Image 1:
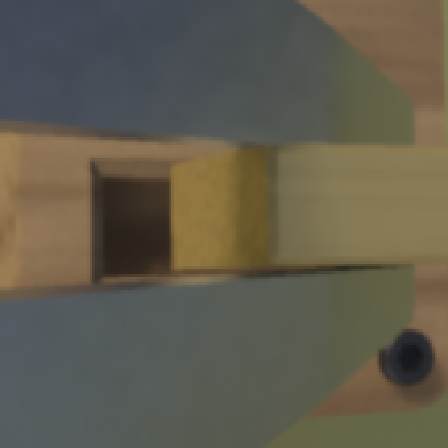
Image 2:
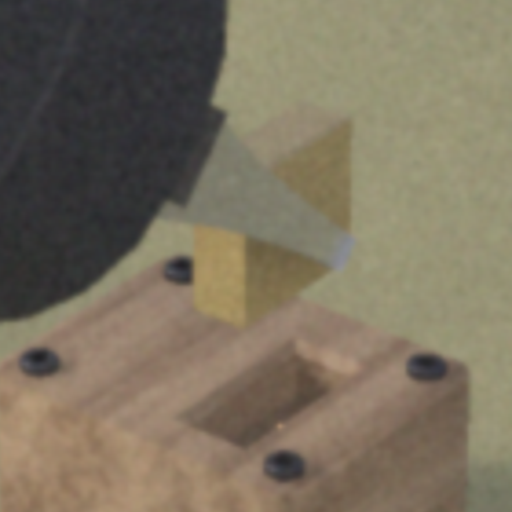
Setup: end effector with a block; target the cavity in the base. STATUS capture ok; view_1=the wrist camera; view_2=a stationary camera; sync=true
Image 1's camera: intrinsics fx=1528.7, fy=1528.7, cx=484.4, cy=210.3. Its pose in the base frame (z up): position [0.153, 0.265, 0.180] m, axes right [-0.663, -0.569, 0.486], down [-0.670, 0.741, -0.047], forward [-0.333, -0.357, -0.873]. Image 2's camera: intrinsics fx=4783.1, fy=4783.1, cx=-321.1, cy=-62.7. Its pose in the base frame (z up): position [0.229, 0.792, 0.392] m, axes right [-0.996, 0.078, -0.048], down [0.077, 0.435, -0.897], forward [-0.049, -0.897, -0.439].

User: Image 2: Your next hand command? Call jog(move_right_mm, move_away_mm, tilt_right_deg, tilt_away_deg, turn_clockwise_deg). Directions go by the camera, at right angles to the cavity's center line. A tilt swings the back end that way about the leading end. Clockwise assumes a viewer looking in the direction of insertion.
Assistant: jog(-0.1, -0.2, 0, 0, 0)
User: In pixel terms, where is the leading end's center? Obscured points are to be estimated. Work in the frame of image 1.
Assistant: (302, 217)
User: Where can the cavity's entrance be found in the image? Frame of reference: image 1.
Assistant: (234, 225)
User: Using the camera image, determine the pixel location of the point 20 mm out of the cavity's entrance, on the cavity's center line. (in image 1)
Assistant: (314, 216)
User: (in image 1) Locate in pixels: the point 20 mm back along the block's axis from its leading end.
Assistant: (402, 206)
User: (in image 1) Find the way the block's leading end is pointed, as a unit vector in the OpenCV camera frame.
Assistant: [-0.49, 0.05, 0.87]
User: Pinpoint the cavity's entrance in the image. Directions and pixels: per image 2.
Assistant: (270, 392)
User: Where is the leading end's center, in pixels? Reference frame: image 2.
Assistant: (272, 287)
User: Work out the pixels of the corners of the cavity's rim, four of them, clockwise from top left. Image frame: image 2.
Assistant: (187, 417), (296, 345), (352, 367), (243, 441)
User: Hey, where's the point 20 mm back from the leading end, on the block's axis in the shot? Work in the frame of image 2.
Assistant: (273, 160)
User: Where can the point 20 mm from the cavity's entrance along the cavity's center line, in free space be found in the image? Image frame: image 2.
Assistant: (271, 268)
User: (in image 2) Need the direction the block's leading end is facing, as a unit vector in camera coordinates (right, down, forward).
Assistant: [0.05, 0.90, 0.44]
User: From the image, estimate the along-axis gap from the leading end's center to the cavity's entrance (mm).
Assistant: 16.8 mm
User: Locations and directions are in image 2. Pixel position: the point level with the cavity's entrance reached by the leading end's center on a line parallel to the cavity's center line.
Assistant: (271, 391)
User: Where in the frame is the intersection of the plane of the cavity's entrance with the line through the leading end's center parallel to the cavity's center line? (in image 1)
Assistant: (237, 224)
